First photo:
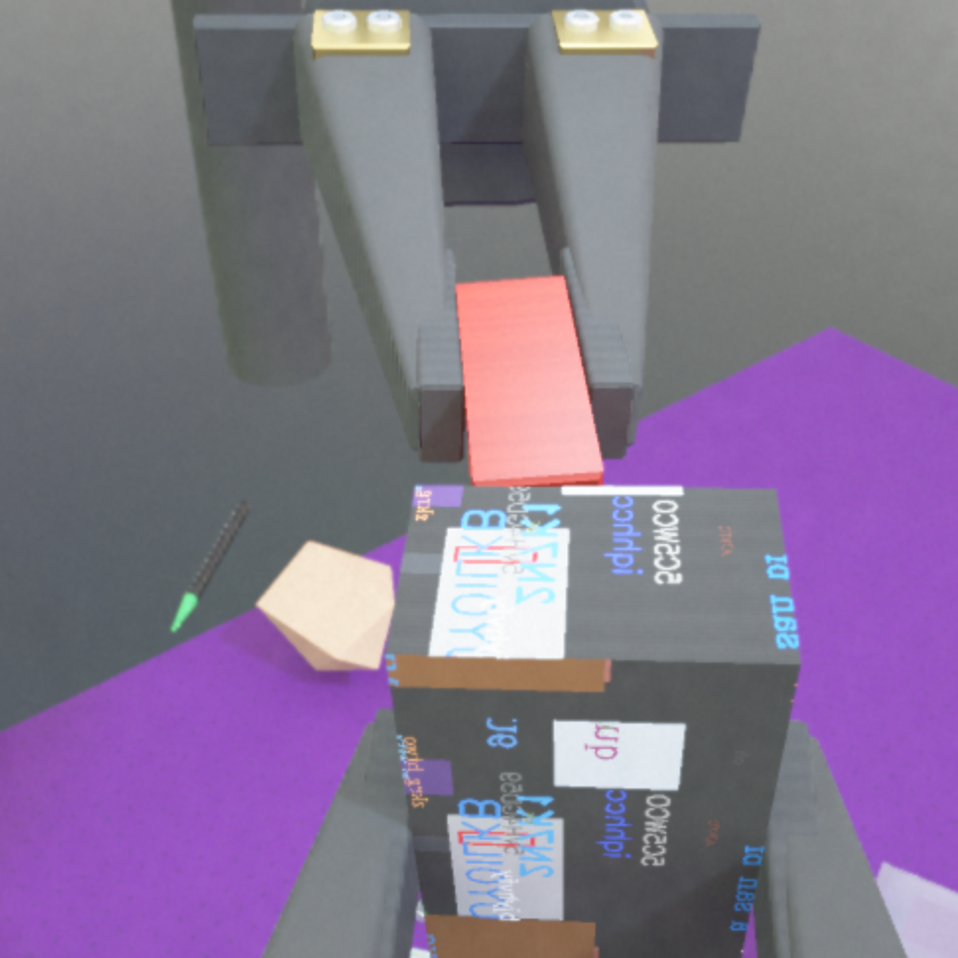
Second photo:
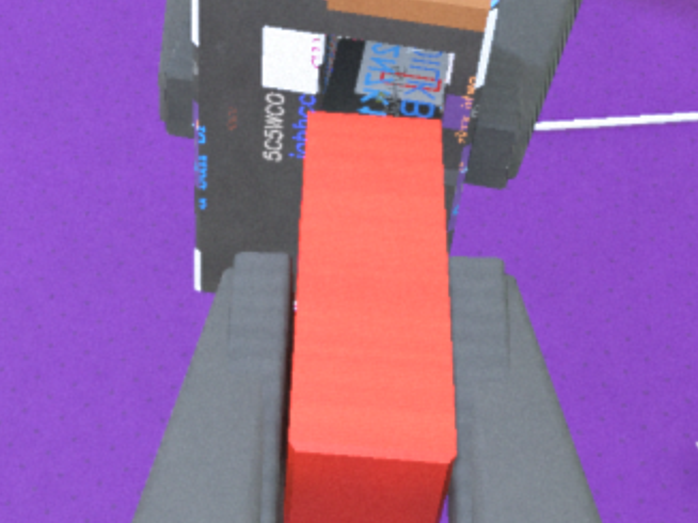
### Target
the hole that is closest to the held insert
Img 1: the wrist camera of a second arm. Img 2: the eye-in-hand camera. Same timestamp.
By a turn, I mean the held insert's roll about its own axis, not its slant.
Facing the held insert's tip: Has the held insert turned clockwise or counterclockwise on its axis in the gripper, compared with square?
counterclockwise
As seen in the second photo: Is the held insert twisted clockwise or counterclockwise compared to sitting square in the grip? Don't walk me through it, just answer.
clockwise
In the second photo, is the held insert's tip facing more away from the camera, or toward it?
away
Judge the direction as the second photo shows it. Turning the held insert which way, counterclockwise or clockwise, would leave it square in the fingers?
counterclockwise
